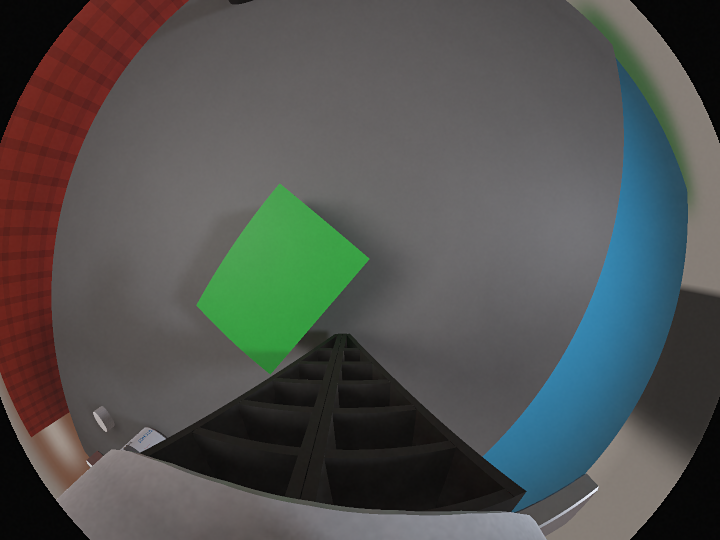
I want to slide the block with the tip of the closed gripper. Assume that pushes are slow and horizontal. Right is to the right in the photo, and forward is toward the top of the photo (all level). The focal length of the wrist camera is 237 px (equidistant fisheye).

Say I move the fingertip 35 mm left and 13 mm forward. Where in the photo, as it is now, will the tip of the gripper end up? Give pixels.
(280, 321)

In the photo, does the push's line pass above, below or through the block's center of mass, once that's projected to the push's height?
Below it

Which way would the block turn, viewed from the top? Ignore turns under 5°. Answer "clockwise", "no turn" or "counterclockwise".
clockwise

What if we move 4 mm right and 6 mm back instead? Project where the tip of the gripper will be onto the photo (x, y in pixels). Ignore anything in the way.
(350, 354)

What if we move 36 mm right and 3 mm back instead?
(406, 348)

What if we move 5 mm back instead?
(343, 352)

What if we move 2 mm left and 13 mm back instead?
(340, 364)

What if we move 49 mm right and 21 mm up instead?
(440, 357)
